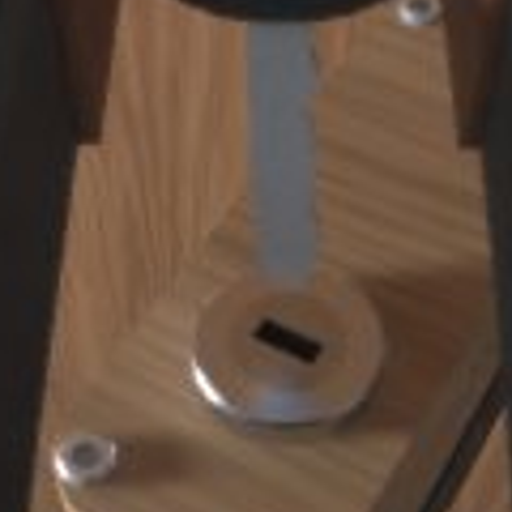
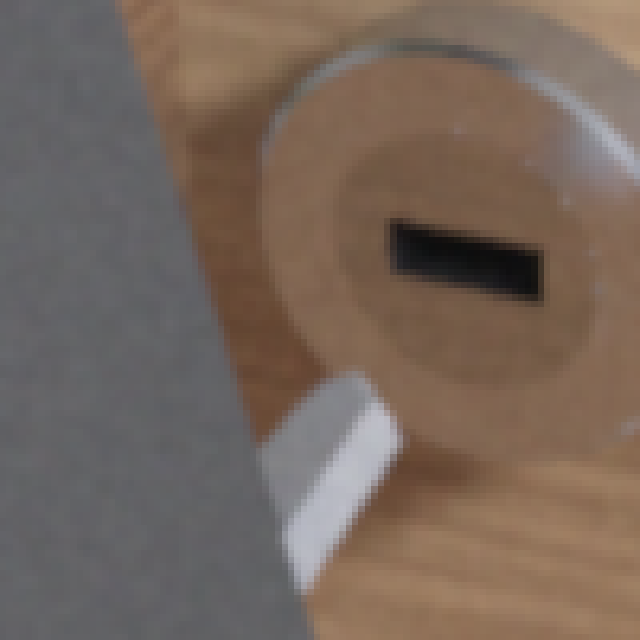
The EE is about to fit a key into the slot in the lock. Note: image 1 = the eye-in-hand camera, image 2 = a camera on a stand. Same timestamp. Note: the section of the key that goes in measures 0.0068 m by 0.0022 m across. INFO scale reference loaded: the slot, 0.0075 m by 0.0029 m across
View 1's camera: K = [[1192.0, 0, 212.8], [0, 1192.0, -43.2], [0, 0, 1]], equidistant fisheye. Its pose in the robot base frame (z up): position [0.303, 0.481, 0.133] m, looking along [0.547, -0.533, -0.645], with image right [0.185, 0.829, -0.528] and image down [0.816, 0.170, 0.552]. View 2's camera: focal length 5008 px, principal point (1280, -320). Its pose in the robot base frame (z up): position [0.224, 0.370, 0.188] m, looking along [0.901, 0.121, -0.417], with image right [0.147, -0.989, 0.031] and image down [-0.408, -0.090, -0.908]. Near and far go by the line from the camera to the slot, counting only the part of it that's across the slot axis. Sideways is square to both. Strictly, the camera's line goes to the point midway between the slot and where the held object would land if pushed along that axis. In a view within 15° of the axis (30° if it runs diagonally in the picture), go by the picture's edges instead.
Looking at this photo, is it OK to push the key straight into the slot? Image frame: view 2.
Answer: Not yet. Tilt the key's rear end 6 deg to the left, pivoting on its tip. Twist it 29 deg clockwise, as seen from its rear end. Then push it straight in.
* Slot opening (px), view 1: (288, 341)
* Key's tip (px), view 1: (291, 280)
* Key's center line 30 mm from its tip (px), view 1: (286, 42)
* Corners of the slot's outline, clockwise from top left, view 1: (264, 317), (325, 345), (312, 366), (250, 336)
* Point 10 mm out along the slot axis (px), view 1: (288, 288)
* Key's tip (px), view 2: (353, 397)
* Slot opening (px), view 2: (466, 260)
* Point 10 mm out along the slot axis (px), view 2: (357, 377)
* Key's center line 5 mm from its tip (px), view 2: (304, 470)
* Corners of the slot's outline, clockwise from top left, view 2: (387, 215), (544, 248), (546, 306), (390, 273)
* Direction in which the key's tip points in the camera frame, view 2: [0.25, -0.48, 0.84]
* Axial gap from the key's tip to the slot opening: 11 mm
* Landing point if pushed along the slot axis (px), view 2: (468, 273)
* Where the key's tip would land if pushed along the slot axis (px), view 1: (290, 337)
